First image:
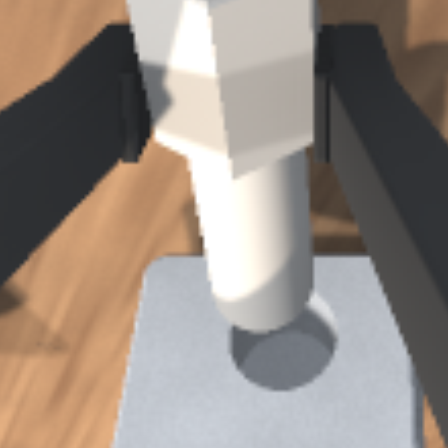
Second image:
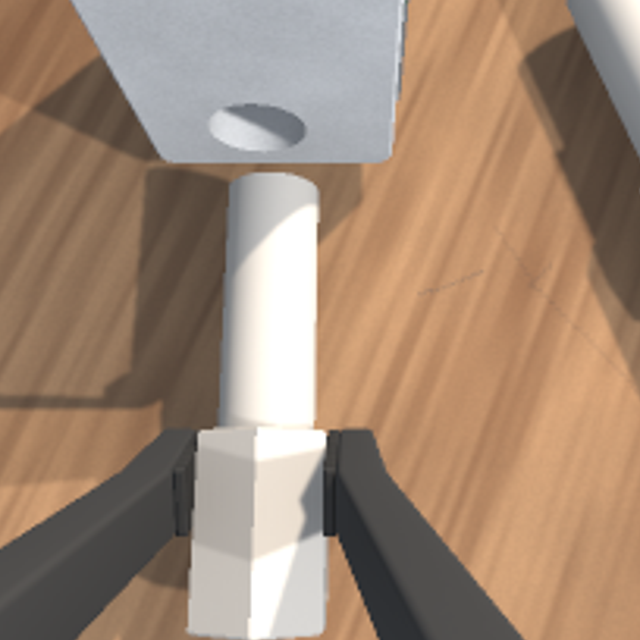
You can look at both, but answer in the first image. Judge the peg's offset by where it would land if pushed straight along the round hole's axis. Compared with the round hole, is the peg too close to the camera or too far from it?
Too far
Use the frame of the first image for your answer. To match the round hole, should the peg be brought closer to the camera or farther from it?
Closer
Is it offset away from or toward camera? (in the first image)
Away
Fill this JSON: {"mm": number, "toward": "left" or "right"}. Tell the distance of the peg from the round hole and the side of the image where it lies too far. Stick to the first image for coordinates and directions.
{"mm": 2.2, "toward": "left"}
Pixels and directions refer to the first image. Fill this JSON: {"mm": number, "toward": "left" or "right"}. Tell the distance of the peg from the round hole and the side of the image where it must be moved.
{"mm": 2.2, "toward": "right"}
